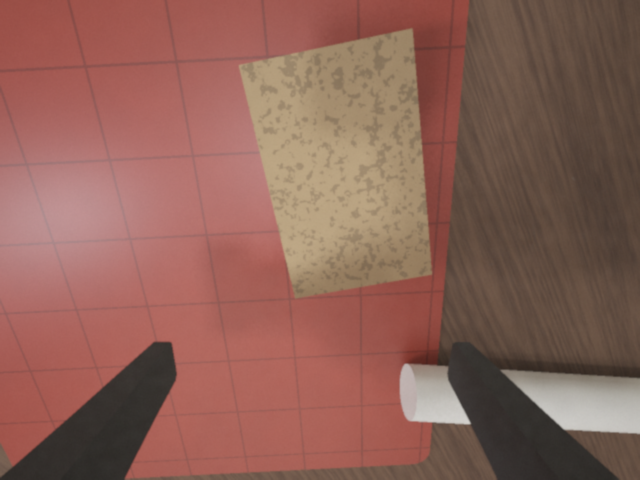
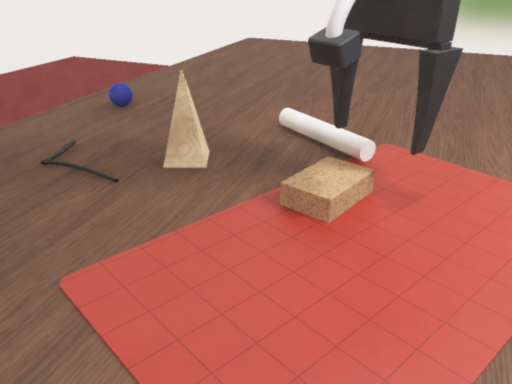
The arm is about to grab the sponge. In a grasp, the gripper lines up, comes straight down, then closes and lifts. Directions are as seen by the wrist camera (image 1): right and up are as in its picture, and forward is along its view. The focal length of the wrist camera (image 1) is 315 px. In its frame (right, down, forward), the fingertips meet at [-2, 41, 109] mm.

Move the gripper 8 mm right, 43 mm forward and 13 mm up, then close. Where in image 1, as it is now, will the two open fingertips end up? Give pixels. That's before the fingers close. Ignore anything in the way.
[232, 298] and [430, 299]

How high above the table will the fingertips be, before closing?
13 mm

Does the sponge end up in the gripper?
No
